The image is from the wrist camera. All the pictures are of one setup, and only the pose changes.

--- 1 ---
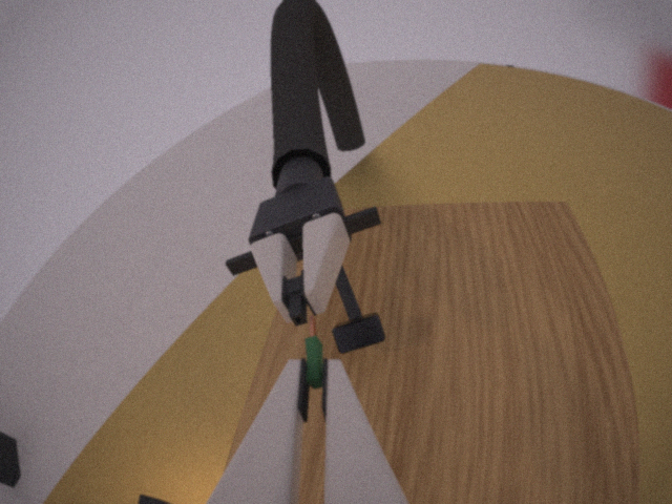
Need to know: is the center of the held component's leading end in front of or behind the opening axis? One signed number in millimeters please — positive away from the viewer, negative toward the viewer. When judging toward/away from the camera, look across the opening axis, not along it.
-5
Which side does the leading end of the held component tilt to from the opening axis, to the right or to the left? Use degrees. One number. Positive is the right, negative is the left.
0.0
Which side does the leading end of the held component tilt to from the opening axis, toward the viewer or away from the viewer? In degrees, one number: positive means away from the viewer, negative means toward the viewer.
0.0

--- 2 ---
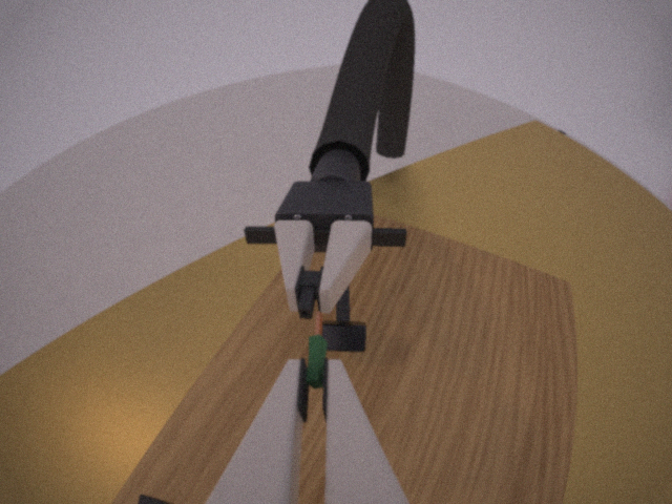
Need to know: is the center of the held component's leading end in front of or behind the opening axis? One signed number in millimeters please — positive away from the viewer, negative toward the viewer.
-8
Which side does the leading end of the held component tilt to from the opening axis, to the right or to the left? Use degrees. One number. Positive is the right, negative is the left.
-5.1
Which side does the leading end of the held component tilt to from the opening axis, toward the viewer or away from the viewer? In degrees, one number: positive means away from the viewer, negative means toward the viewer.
-2.4

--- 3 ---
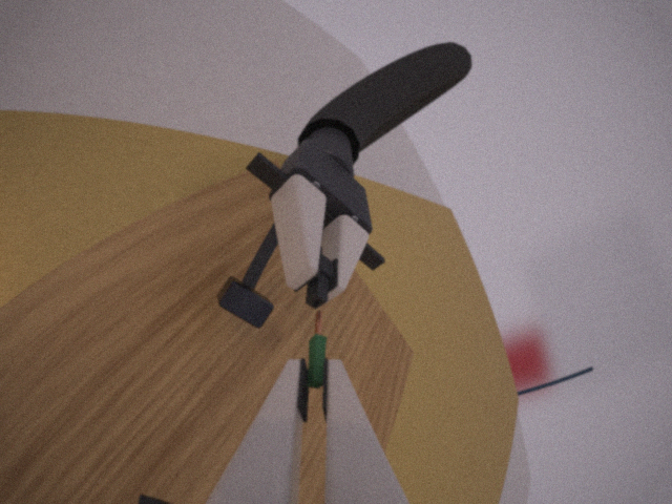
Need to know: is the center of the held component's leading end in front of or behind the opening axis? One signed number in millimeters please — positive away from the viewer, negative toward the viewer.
5
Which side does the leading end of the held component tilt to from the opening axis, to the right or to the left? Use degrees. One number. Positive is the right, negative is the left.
-0.6
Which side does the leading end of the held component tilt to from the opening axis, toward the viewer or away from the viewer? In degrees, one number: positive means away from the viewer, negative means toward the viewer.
-1.9

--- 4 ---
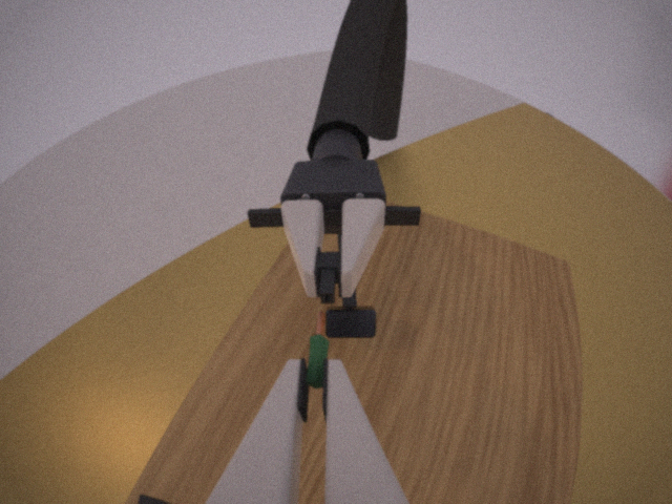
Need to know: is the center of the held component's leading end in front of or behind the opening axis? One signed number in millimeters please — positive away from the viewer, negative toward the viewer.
6
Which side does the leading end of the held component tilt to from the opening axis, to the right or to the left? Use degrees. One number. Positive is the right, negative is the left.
0.3
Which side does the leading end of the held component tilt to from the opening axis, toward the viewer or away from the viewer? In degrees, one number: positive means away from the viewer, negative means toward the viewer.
-2.3

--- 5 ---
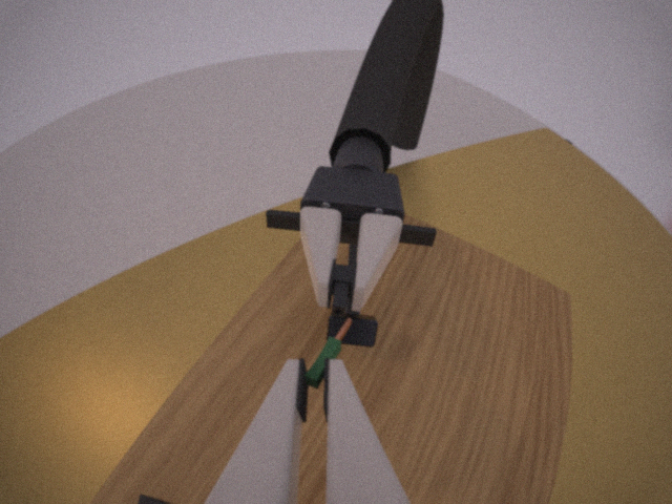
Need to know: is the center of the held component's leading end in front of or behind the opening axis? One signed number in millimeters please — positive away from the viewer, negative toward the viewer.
0
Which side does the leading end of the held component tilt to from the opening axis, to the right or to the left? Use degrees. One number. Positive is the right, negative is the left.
19.2
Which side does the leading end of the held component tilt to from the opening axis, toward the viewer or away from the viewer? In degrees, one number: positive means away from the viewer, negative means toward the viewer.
1.0
